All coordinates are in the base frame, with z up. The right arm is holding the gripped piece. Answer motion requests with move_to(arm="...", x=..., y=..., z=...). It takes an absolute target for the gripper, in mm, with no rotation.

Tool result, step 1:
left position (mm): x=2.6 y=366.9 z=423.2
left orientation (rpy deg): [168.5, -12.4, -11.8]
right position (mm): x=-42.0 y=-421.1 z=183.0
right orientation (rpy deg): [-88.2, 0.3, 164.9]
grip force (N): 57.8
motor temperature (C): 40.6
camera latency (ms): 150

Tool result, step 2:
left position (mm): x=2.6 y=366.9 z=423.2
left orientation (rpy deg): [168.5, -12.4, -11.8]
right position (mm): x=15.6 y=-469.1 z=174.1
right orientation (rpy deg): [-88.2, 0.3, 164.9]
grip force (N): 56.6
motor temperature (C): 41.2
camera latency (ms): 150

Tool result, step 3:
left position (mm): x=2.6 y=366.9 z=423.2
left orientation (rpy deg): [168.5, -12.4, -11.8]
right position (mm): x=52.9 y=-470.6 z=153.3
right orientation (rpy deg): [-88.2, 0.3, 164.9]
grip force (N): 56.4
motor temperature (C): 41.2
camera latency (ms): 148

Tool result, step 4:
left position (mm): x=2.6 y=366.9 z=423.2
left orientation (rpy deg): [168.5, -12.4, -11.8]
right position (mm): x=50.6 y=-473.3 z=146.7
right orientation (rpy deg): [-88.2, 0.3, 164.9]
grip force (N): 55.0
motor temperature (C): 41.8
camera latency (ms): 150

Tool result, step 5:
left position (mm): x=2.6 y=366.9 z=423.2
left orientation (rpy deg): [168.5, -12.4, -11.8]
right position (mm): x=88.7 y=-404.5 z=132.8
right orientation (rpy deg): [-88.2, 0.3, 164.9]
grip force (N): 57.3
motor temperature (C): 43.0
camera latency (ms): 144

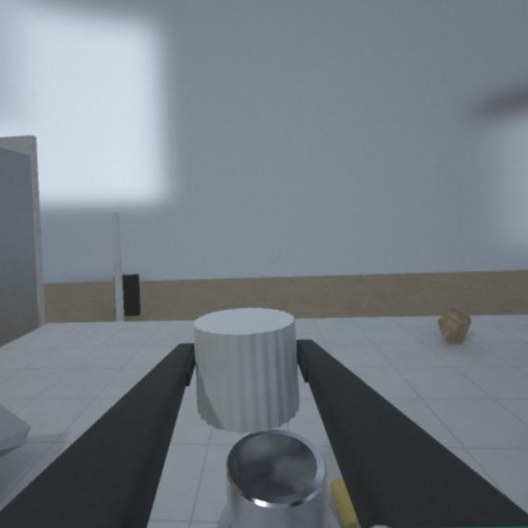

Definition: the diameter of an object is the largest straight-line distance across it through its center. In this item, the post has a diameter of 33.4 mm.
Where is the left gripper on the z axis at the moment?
423.2 mm
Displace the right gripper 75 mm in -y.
move_to(arm="right", x=88.7, y=-479.5, z=132.8)
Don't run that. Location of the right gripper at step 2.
x=15.6 y=-469.1 z=174.1
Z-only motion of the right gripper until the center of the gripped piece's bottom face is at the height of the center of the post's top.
move_to(arm="right", x=88.7, y=-404.5, z=121.5)
